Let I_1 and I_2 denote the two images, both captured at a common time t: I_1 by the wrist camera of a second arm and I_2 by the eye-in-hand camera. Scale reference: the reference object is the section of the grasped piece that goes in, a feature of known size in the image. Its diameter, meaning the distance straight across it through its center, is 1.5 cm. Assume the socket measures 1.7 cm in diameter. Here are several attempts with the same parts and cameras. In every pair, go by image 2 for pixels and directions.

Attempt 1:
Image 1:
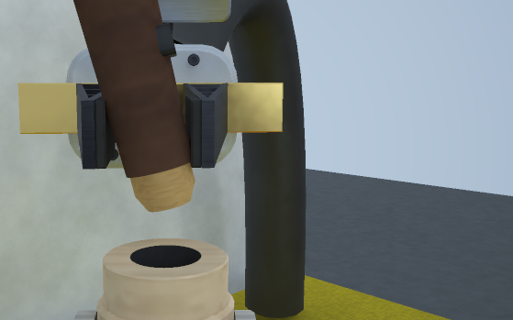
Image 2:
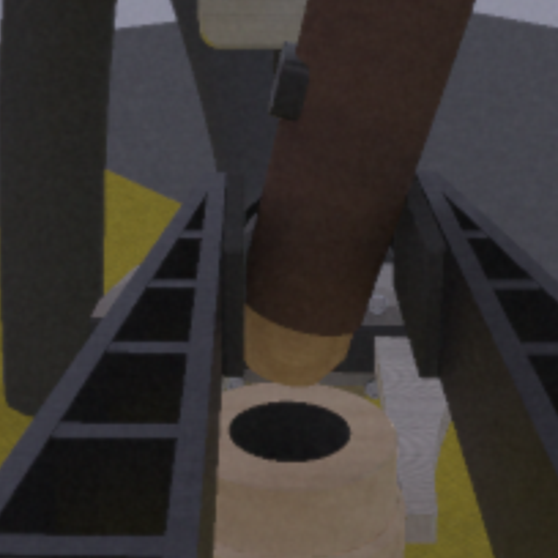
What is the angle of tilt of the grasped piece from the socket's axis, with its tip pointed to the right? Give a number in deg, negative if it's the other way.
-14
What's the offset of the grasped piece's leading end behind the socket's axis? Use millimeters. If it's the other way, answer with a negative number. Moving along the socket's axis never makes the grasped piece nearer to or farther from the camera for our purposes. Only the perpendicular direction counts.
-3.3
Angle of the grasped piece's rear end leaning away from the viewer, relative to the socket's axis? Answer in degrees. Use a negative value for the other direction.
-2
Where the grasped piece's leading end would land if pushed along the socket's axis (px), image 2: (282, 442)
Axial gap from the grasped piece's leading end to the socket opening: 11.7 mm

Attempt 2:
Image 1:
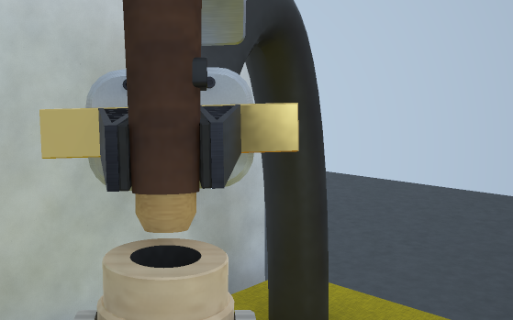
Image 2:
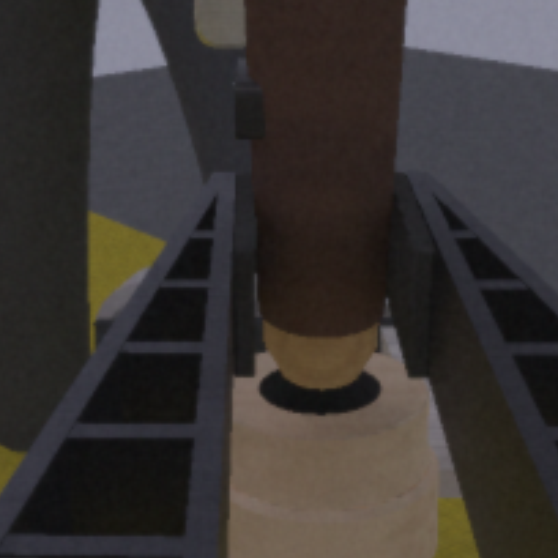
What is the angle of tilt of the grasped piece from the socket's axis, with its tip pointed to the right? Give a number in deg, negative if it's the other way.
-1
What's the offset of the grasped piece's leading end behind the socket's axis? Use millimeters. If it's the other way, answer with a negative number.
-4.6
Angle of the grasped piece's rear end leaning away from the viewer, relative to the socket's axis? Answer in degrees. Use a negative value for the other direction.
-7
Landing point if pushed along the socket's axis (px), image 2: (320, 402)
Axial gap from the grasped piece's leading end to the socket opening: 5.1 mm

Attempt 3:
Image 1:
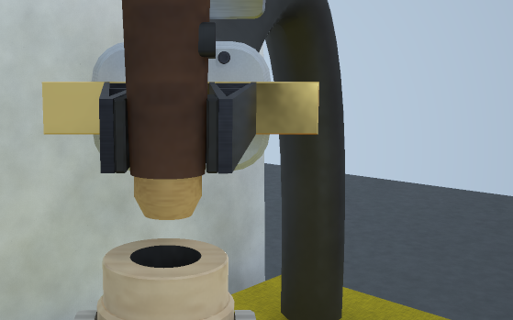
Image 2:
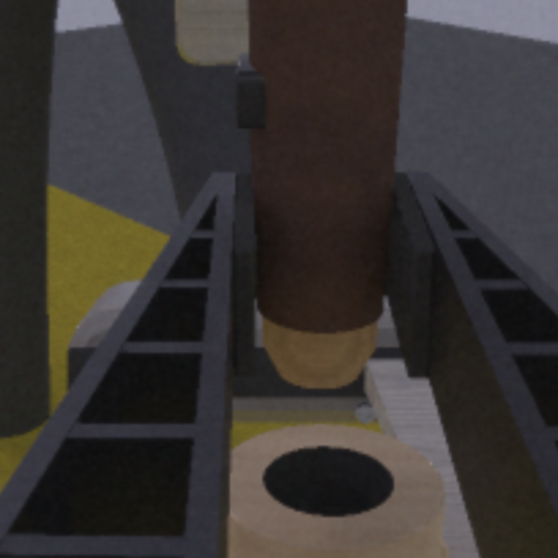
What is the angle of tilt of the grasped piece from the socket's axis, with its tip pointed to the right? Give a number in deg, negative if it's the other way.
0
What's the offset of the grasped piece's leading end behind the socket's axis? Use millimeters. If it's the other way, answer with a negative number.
7.5
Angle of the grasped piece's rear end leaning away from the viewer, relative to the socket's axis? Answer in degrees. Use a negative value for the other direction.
-1
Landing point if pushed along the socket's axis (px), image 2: (317, 449)
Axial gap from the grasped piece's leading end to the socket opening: 12.1 mm

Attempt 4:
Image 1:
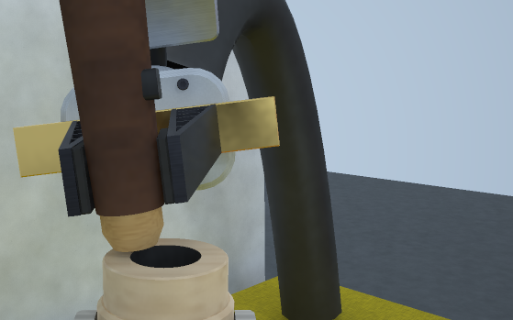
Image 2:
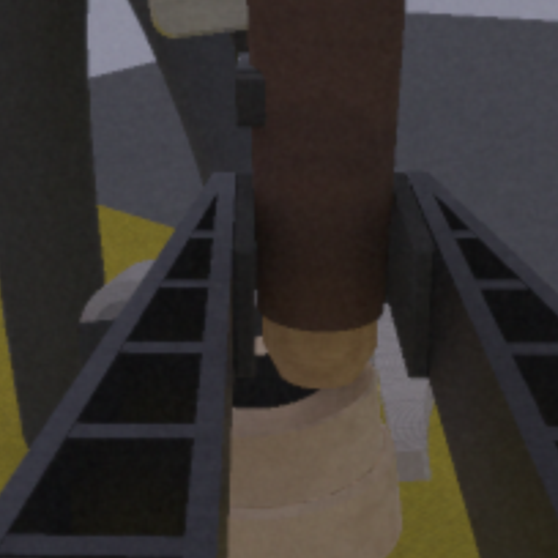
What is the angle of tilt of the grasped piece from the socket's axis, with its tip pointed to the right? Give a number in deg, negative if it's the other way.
-7
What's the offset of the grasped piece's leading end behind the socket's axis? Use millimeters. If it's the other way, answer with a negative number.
-2.8
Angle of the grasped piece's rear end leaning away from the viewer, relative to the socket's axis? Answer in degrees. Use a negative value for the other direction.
-1
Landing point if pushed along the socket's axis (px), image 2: (320, 383)
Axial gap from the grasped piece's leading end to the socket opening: 1.9 mm

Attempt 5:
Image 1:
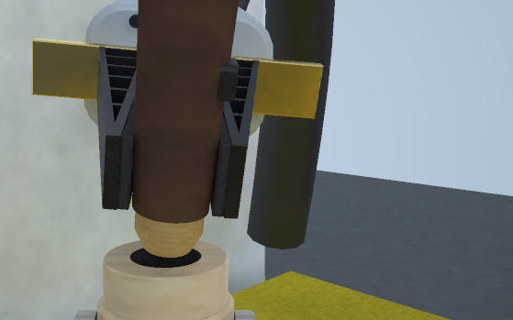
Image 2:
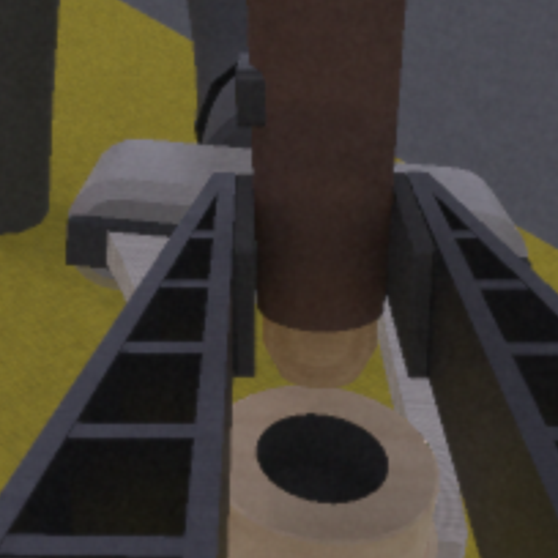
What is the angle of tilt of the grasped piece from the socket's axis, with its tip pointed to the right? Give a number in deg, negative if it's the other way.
6
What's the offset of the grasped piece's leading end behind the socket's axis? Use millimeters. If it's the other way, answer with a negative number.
10.3
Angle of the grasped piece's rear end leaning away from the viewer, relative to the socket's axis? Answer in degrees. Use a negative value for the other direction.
10
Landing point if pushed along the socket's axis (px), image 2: (314, 404)
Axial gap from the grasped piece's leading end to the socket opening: 5.8 mm

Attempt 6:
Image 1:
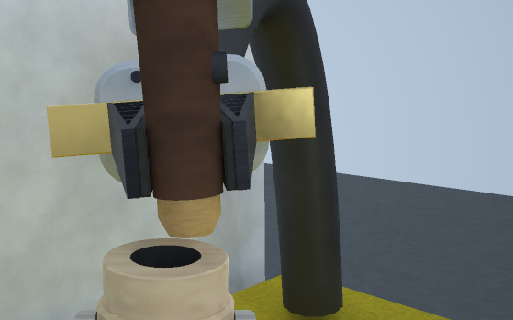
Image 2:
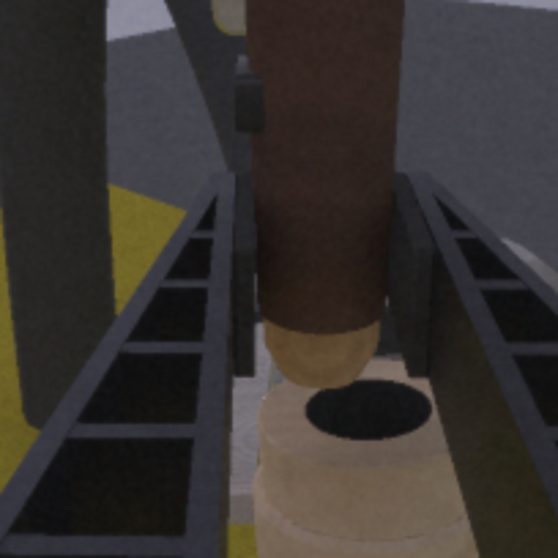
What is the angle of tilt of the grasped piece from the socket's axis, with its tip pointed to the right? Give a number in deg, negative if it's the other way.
-4
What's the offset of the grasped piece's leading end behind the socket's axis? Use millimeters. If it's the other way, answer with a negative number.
0.4
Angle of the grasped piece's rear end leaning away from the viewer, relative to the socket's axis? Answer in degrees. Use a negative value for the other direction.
-2
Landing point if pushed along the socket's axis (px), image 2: (323, 408)
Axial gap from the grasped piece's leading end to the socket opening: 5.9 mm
